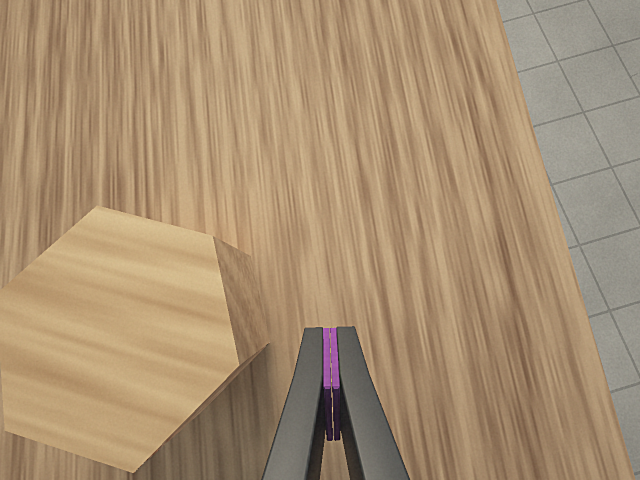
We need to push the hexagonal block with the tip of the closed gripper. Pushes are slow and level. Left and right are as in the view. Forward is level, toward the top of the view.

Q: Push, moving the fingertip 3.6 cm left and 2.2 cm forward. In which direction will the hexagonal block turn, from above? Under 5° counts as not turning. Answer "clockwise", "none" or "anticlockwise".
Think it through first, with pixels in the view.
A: The push goes from [330, 354] to [216, 282].
In the view, it goes mostly left.
The center of mass is at [157, 322].
The push's line passes above the center of mass.
Pushing left, above the center of mass, turns it counterclockwise.
Answer: anticlockwise

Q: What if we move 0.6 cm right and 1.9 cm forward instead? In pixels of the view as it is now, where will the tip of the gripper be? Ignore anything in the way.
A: [348, 291]

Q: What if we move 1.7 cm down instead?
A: [330, 345]

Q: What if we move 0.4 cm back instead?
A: [332, 368]

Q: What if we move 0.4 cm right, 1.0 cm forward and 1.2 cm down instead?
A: [341, 318]

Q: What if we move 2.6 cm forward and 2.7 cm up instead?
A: [330, 257]

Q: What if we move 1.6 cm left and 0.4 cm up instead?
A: [275, 356]
